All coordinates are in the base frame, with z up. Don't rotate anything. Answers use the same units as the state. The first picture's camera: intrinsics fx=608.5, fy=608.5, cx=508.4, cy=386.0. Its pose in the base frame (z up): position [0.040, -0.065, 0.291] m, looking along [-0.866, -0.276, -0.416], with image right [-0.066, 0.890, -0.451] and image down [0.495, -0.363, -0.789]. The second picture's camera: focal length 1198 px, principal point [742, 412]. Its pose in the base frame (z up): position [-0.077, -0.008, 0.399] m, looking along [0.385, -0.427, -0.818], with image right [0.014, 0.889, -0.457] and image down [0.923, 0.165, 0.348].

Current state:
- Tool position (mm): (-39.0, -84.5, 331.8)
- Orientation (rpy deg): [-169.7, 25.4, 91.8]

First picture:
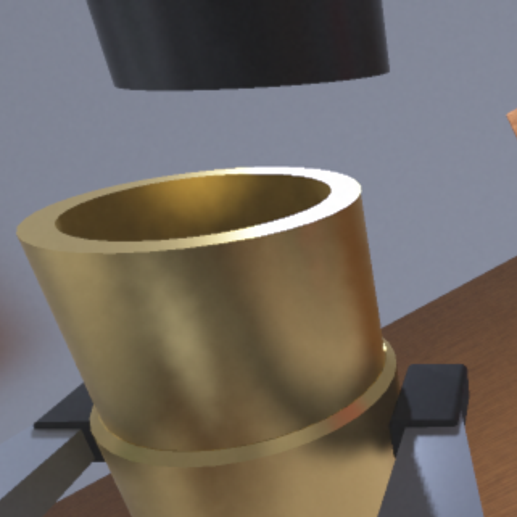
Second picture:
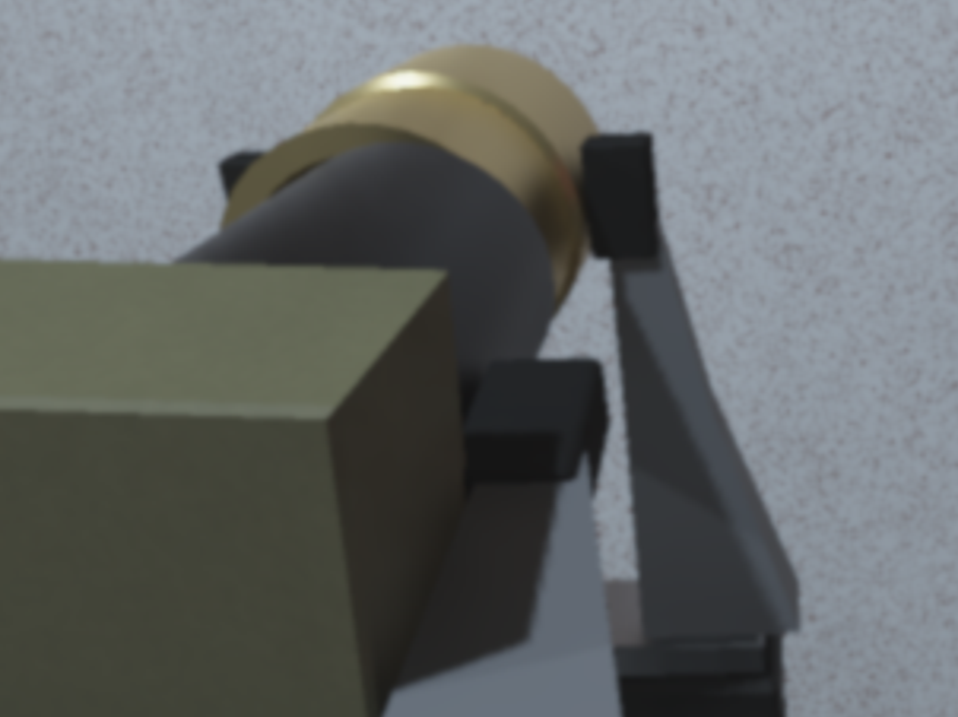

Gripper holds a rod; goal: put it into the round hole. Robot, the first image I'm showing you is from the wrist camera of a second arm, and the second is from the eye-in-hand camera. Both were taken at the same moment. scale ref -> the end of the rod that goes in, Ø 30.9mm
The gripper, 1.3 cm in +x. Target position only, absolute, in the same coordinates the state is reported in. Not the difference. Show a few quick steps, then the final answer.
Now at (-39.0, -84.5, 331.8)
Move by (13.0, 0.0, 0.0)
x: -39.0 + 13.0 = -26.0
y: -84.5 + 0.0 = -84.5
z: 331.8 + 0.0 = 331.8
=> (-26.0, -84.5, 331.8)
